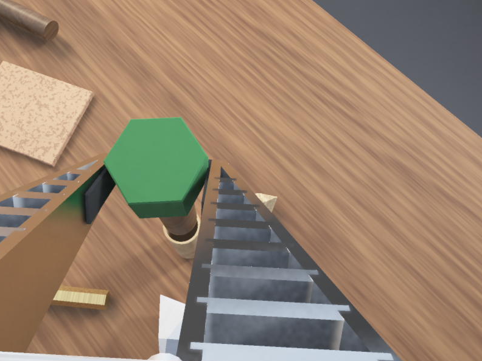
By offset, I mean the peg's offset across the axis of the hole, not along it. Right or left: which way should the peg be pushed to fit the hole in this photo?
It should be pushed to the left.
